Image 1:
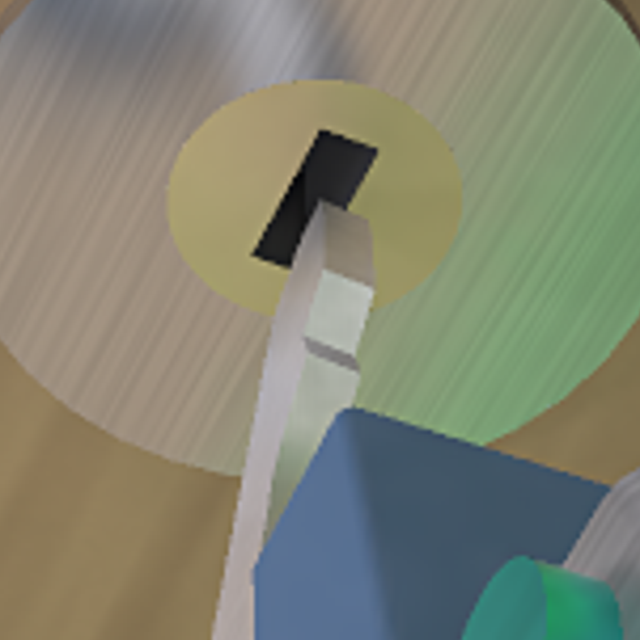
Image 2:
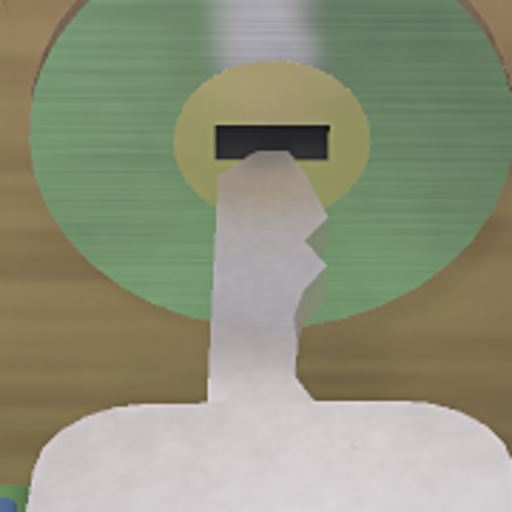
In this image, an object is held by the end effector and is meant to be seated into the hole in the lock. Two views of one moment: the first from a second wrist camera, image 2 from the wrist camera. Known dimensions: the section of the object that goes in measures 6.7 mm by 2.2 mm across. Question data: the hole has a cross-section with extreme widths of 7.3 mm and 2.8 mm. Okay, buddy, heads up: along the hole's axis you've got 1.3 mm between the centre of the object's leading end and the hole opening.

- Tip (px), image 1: x=335, y=227
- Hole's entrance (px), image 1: x=314, y=202
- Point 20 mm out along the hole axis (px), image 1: x=331, y=514
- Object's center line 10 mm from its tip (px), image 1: x=312, y=365
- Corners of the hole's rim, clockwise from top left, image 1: x=320, y=127, x=380, y=149, x=309, y=275, x=250, y=255
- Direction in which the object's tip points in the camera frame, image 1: [0.12, -0.46, 0.88]
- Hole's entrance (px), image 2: x=272, y=142
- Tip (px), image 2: x=272, y=166
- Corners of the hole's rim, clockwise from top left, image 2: x=215, y=124, x=329, y=125, x=328, y=160, x=215, y=159
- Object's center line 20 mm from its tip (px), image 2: x=273, y=345
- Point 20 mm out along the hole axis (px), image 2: x=277, y=355
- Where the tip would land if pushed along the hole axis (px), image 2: x=272, y=154
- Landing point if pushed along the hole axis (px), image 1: x=334, y=209

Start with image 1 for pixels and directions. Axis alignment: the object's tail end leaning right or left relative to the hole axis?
Left

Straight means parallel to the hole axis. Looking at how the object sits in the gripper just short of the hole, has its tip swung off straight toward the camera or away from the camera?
Its tip has swung 3° away from the camera.

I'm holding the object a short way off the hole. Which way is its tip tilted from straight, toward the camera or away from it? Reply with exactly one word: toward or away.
away

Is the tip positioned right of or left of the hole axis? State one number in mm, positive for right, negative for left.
0.8

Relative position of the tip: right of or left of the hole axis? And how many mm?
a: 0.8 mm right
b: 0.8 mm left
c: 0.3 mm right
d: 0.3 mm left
a

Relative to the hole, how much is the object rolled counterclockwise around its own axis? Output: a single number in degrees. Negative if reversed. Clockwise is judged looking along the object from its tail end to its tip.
2

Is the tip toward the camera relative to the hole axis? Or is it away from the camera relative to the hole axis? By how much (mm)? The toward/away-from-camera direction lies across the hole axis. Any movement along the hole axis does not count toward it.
0.4 mm away

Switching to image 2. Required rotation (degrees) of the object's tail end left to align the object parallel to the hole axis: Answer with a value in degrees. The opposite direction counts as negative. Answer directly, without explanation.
-1

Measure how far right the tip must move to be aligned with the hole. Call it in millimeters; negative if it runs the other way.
0.0
